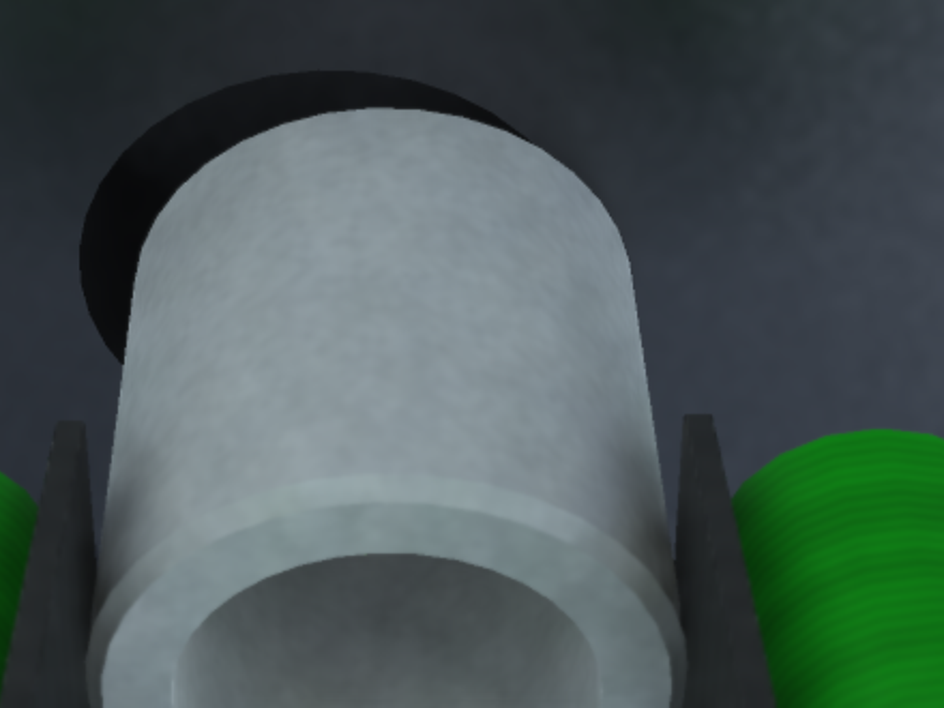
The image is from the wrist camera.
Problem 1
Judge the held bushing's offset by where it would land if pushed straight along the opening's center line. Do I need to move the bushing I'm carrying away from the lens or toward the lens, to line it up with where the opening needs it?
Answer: I need to move it toward the lens.
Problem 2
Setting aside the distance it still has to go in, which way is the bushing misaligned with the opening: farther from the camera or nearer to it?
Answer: Farther
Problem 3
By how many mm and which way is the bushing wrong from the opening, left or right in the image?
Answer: 2.5 mm right
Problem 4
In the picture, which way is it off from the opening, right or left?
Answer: right
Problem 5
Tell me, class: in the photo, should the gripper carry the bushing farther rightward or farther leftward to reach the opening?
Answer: It should carry it farther leftward.
